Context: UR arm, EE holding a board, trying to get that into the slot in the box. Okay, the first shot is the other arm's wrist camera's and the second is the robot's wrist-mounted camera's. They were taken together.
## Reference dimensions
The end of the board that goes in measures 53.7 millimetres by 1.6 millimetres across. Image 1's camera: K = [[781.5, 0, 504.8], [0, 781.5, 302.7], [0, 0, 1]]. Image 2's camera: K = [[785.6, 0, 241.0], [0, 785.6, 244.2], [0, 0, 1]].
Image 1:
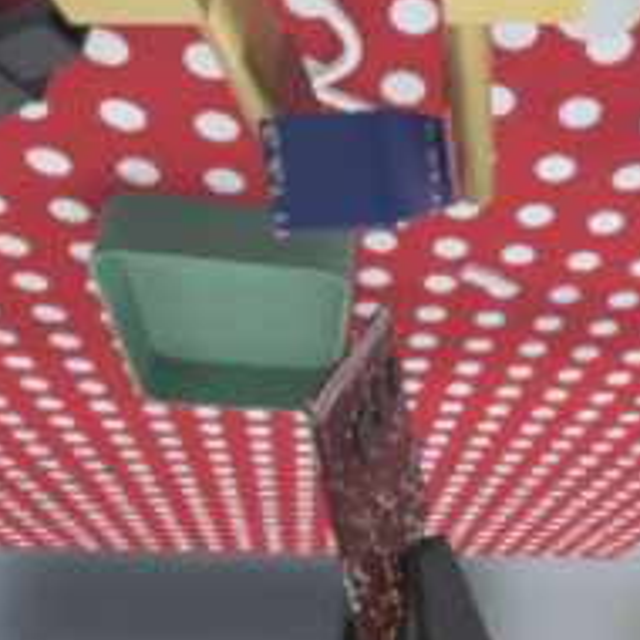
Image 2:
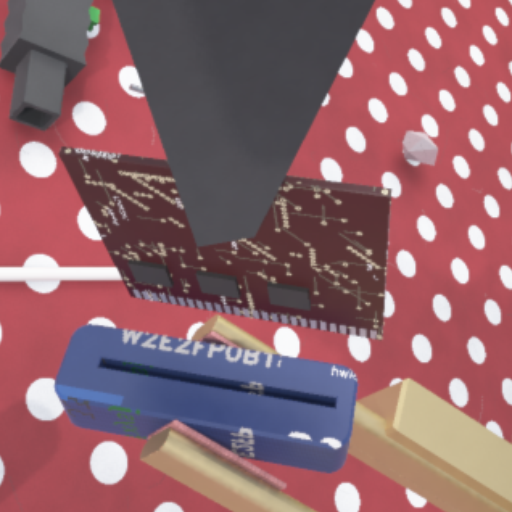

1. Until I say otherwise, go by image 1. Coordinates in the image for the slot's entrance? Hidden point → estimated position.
[389, 213]

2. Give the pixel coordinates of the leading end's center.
[352, 341]

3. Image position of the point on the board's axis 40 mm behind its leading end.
[396, 544]

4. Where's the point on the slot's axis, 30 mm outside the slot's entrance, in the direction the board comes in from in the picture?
[405, 377]

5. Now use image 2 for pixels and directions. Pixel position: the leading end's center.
[252, 314]

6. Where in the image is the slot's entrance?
[215, 381]

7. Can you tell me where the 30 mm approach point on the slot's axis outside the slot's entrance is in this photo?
[206, 313]

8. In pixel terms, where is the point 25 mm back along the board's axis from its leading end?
[236, 251]

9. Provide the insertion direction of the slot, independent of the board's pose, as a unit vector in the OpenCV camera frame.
[0.03, 0.58, 0.81]

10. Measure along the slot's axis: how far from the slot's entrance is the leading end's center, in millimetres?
20.9 mm

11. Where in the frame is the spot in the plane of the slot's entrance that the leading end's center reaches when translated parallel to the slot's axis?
[254, 361]

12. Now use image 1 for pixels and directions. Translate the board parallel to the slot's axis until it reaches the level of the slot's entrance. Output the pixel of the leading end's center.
[339, 220]

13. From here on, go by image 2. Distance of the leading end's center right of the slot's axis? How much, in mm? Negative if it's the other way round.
9.3

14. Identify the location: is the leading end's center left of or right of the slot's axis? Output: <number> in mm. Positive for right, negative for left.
9.3

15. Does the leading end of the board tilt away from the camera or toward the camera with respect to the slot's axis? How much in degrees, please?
away, 3 degrees

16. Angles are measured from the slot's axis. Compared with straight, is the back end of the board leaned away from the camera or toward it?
Toward the camera

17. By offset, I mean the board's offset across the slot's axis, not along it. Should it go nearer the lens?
Yes

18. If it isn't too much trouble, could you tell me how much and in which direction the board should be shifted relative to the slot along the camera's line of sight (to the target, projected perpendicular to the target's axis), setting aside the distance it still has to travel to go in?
4.2 mm toward the camera

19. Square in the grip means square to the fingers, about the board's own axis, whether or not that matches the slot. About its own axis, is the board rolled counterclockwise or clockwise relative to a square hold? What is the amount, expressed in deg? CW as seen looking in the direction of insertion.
clockwise, 26 degrees

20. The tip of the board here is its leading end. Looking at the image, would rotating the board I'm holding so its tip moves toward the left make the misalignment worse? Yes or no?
No

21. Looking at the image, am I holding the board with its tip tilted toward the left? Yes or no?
No

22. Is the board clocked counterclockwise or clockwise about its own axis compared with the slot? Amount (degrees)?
clockwise, 3 degrees

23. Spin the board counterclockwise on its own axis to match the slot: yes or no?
yes

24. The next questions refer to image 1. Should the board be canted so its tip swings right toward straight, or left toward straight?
Right

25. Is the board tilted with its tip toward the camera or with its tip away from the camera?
It's tilted 3° with its tip toward the camera.

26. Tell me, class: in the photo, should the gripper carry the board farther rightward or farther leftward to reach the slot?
It should carry it farther rightward.

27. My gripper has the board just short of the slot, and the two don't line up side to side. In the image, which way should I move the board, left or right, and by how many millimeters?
Right, 8.5 mm
